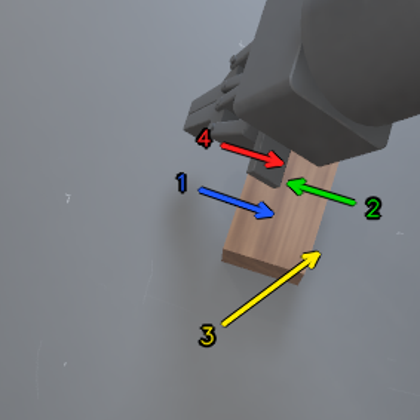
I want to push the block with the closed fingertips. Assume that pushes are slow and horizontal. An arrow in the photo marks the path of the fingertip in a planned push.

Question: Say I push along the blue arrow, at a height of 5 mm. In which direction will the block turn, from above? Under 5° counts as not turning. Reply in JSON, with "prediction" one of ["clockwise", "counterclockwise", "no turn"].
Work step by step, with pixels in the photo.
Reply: The push goes from (201, 190) to (270, 214).
In the photo, it goes mostly right.
The center of mass is at (279, 210). Projected to the push's height, it's at (278, 215).
The push's line passes through the center of mass.
Pushing right, through the center of mass, slides it with almost no turn.
Answer: {"prediction": "no turn"}
